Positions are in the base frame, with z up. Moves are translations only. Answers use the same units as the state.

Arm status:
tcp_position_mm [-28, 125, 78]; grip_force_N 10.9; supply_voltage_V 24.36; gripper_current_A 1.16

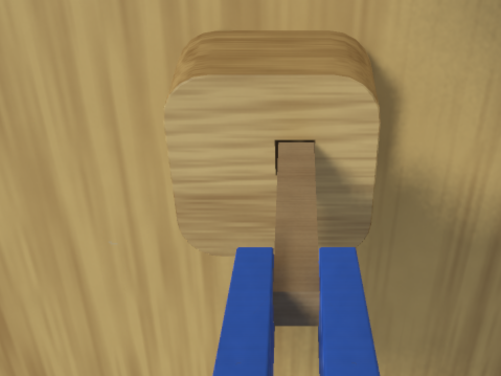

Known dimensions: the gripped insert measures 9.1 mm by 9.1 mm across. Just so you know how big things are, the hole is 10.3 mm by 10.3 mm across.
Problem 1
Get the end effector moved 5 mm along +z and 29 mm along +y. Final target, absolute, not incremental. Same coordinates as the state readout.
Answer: [-28, 154, 83]

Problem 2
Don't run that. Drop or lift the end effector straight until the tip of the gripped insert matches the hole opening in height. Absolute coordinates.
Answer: [-28, 125, 78]
